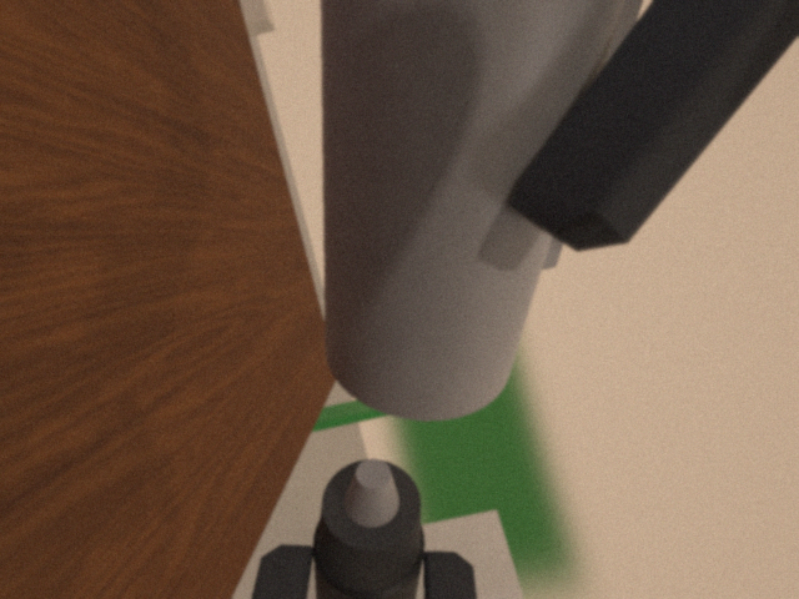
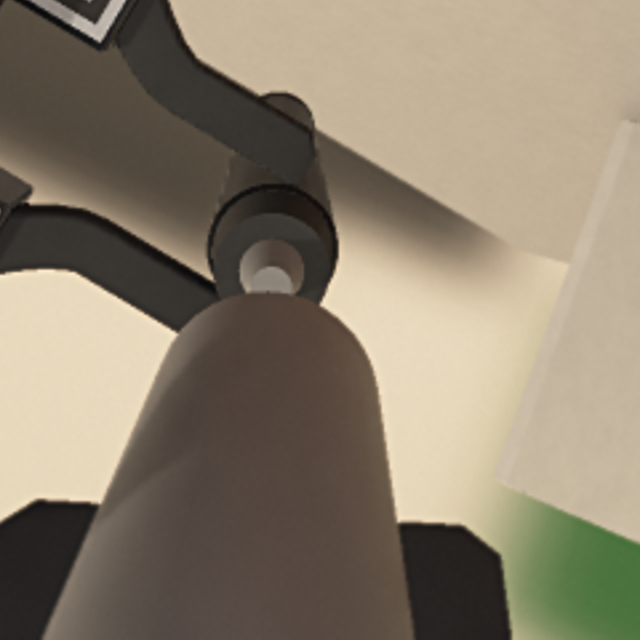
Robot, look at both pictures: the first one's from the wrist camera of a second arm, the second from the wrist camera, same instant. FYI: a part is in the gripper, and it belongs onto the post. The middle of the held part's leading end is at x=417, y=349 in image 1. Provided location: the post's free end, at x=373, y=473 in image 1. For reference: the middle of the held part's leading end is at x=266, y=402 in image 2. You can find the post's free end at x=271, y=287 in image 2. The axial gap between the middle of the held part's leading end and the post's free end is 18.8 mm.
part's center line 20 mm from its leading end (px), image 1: x=443, y=171
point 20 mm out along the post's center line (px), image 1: x=380, y=352
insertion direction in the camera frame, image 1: [-0.07, 0.82, 0.56]
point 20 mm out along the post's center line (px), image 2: x=268, y=356
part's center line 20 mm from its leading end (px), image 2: x=250, y=521
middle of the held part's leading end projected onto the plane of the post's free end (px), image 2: x=269, y=329
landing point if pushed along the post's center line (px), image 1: x=404, y=460
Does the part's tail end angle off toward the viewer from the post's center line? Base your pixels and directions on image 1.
yes
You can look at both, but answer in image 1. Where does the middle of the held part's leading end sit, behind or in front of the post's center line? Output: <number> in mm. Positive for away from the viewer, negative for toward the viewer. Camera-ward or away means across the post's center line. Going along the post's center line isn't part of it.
2
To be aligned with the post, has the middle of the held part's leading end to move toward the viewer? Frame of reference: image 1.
yes
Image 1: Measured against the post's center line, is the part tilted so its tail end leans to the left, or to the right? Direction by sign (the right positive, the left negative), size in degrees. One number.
1
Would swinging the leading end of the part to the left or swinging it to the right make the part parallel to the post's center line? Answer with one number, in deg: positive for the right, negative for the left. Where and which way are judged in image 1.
1
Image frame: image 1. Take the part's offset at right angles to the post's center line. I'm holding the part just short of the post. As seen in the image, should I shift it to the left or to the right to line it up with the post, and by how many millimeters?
To the left, 4 mm
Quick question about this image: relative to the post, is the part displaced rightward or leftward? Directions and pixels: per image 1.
It's displaced rightward.
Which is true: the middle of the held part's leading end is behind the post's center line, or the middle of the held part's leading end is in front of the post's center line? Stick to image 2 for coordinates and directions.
behind
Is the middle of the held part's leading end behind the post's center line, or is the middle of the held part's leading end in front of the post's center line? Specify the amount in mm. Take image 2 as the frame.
5 mm behind
